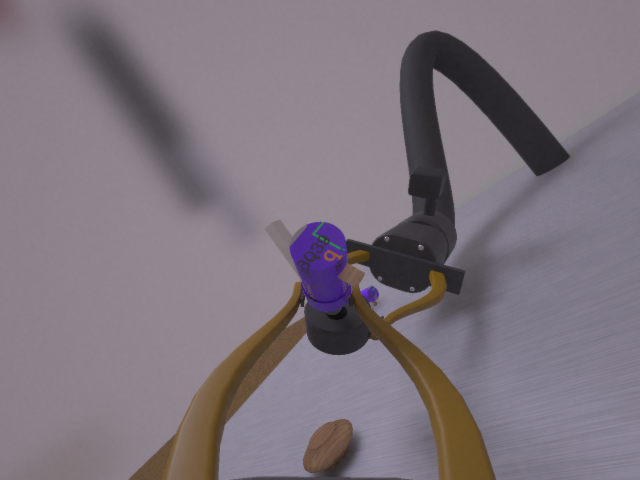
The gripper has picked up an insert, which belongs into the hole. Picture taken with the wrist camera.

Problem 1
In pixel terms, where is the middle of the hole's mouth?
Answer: (336, 311)

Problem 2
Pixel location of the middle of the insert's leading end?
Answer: (332, 306)

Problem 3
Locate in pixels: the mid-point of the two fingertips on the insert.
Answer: (326, 284)

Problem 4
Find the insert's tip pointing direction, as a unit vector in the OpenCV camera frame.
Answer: [0.12, 0.55, 0.83]

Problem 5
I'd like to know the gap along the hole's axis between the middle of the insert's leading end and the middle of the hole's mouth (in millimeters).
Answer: 3.7 mm

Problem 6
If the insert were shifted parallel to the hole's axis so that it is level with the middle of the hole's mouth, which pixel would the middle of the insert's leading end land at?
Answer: (332, 310)

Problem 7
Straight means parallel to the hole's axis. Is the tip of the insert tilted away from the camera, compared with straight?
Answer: Yes

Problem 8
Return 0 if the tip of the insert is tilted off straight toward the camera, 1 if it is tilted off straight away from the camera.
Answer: 1

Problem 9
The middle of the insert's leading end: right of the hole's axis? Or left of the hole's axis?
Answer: Left

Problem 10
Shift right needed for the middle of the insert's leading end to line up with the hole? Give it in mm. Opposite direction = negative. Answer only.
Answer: 2.3
